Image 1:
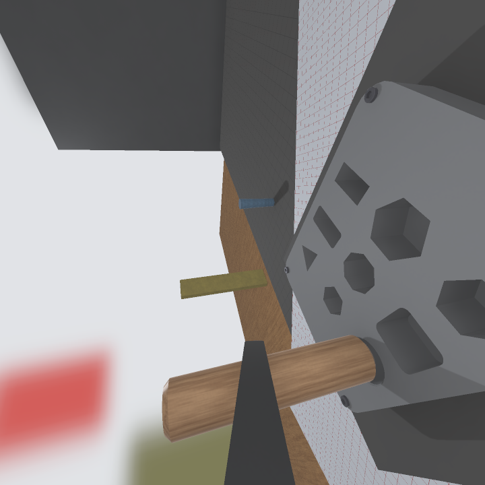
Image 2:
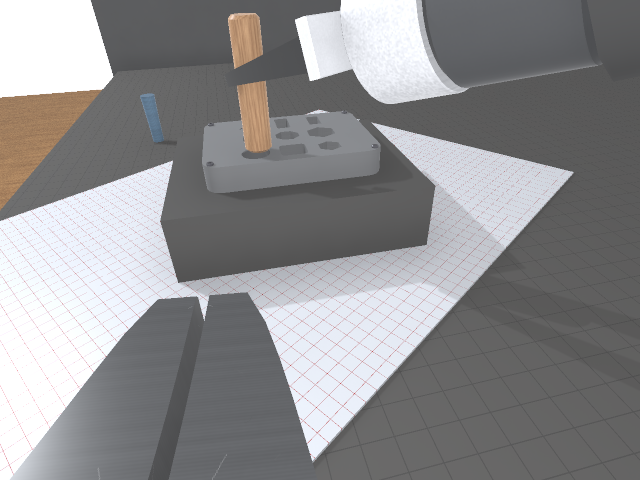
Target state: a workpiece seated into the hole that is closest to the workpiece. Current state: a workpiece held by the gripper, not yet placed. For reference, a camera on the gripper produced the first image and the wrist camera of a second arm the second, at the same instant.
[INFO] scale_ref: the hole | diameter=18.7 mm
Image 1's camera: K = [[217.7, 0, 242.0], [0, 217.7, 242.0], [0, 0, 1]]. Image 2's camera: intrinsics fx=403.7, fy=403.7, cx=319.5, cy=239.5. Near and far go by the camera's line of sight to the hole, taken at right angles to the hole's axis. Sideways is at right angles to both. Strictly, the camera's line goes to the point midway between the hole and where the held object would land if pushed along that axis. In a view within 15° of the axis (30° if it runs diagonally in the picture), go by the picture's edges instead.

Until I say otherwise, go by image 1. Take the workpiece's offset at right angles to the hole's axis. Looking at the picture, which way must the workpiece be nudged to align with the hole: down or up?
Down
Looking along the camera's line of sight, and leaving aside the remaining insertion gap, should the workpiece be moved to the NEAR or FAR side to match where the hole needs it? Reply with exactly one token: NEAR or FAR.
FAR
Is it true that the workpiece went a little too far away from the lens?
No
